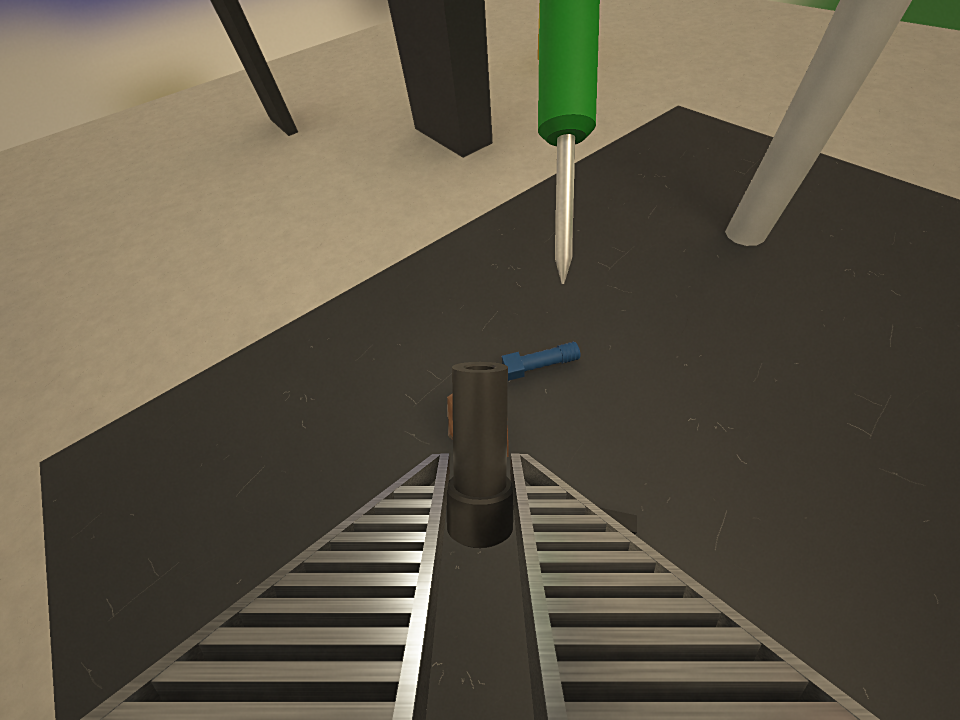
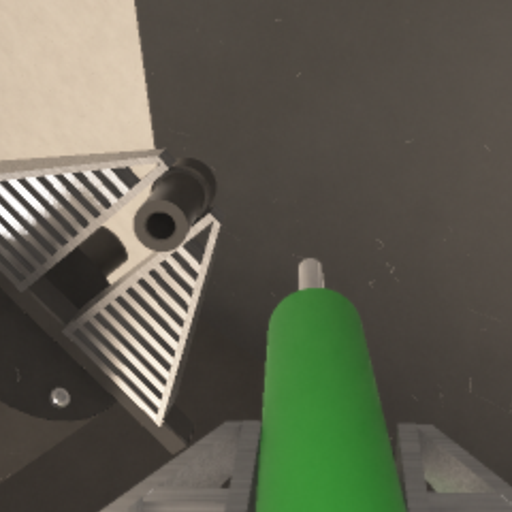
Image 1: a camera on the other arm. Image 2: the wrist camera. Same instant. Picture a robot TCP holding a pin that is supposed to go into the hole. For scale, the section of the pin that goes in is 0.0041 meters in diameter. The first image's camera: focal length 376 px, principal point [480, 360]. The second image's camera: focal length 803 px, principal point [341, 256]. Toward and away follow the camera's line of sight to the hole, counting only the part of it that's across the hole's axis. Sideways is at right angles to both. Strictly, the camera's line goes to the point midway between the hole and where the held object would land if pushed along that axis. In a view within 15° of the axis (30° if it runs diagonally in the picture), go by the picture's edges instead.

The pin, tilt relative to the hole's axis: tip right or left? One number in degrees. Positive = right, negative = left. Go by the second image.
-1
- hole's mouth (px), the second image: [160, 226]
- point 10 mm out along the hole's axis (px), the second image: [150, 241]
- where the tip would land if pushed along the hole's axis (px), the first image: [560, 349]
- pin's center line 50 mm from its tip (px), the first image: [568, 56]

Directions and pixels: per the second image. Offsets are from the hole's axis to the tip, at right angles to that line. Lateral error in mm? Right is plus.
28.0 mm

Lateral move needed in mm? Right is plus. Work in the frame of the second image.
-28.0 mm
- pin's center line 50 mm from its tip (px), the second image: [319, 380]
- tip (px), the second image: [309, 259]
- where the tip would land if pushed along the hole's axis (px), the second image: [310, 233]
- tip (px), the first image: [562, 284]

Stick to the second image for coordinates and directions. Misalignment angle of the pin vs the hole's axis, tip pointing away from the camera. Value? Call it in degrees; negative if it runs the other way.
3

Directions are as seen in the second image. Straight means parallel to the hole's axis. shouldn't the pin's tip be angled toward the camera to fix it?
yes
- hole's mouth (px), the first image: [480, 366]
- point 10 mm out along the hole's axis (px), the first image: [480, 314]
